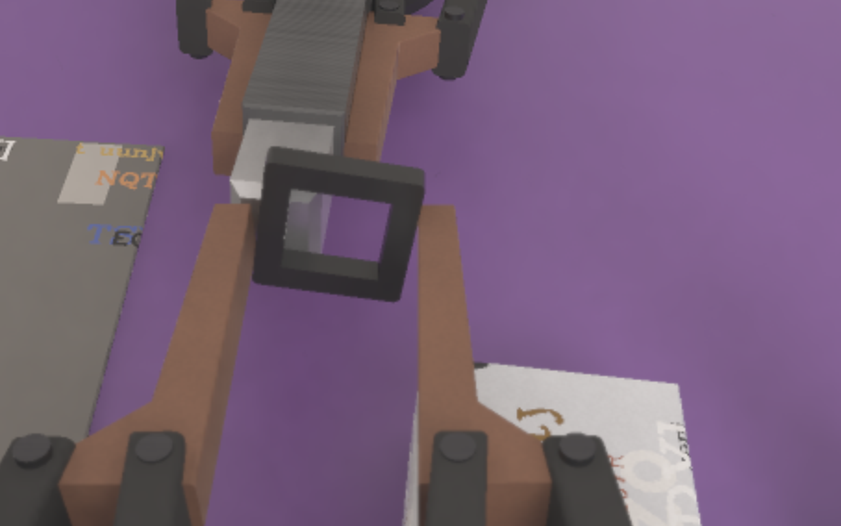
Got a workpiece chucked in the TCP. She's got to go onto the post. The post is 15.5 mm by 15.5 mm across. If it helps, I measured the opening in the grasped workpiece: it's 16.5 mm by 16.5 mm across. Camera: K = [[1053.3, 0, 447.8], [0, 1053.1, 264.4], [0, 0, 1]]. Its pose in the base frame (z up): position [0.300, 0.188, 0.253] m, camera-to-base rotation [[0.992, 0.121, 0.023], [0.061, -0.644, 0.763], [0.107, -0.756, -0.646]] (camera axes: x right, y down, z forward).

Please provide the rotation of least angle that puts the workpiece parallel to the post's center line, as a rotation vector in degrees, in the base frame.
[-2, 0, -2]
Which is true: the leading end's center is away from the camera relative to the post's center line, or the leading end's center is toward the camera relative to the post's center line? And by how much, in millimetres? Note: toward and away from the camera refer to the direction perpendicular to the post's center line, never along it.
toward, 5 mm
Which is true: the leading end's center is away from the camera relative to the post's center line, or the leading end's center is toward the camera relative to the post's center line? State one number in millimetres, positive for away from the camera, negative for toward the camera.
-5
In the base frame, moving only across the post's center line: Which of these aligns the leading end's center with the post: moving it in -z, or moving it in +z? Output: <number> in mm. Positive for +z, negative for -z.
-4
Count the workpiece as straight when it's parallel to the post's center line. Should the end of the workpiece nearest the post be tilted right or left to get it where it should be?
right
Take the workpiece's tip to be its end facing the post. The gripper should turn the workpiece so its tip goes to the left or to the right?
So the tip goes to the right.
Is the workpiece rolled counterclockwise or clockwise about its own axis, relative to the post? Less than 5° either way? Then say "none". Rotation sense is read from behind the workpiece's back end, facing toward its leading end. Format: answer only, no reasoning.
clockwise
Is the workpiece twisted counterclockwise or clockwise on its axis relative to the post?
clockwise
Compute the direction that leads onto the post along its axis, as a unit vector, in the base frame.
[-0.04, 1.00, -0.04]
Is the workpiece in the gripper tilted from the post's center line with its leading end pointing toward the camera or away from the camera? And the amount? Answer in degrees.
toward, 1°
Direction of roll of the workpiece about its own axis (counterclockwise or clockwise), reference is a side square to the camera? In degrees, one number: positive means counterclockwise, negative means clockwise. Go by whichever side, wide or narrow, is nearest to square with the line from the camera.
-3
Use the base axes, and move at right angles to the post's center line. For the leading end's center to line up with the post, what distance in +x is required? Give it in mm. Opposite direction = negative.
-11
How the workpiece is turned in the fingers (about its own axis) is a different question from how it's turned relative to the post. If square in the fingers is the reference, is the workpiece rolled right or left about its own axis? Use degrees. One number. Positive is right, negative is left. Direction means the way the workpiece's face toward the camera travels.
10
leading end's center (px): (337, 218)
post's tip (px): (275, 227)
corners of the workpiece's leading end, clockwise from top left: (268, 143), (426, 168), (399, 284), (254, 264)
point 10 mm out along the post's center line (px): (266, 263)
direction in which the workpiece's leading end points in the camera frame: [-0.02, -0.65, 0.76]
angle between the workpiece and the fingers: 0°
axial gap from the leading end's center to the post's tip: 1 mm
